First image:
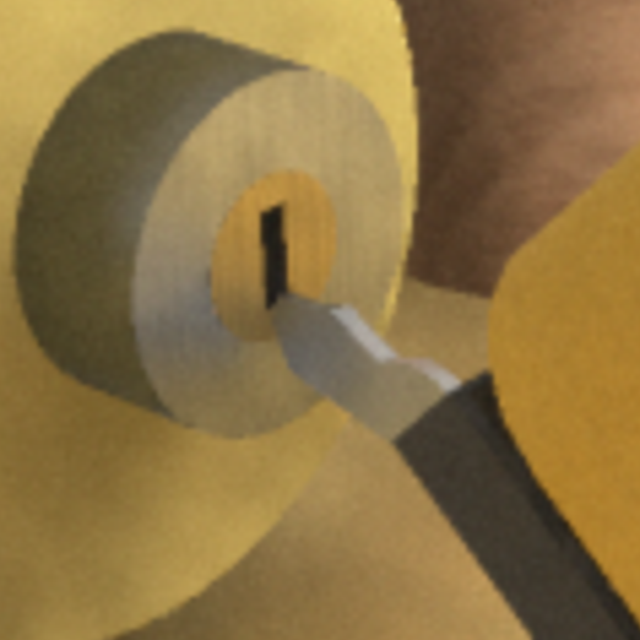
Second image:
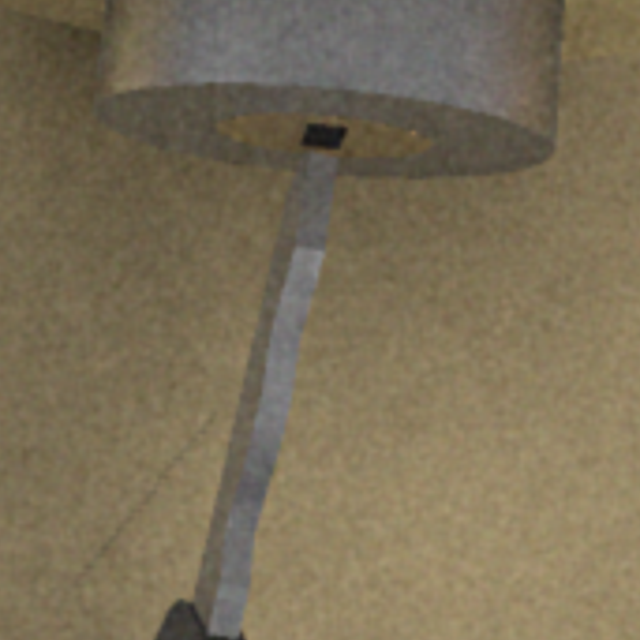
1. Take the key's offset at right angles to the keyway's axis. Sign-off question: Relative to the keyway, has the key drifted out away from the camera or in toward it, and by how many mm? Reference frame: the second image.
Out away from the camera, 4.3 mm
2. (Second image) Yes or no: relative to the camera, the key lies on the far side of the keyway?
Yes
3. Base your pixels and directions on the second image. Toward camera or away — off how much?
4.3 mm away from the camera.
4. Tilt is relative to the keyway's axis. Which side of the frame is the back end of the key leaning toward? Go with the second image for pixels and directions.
Left
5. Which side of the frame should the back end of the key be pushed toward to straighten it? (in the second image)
Right
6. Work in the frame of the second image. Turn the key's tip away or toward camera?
away
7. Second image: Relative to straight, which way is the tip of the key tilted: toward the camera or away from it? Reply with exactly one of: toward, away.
toward
